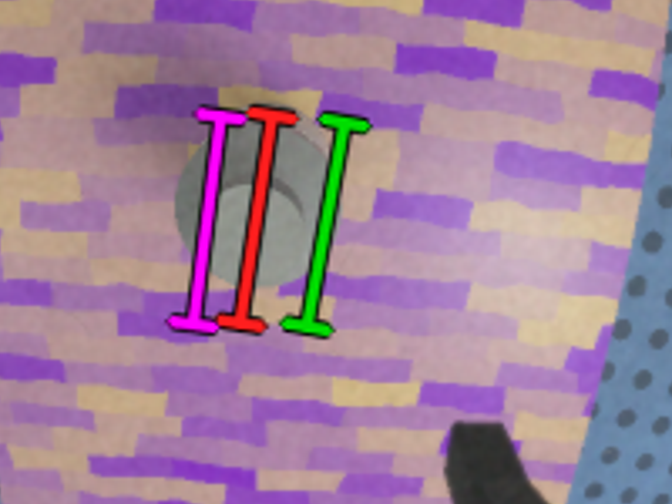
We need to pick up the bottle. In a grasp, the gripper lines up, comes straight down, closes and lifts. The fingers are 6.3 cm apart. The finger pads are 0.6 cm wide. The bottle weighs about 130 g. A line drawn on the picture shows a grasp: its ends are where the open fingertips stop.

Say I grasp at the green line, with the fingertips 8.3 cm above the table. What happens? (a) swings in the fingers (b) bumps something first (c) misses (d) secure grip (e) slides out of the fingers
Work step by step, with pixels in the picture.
Open fingertips: [306, 326] and [344, 122]
Way in: clear.
The fingers overlap it by 0.3 cm from their tips.
They meet a corner or a slope.
That's too steep for friction to hold.
Answer: e
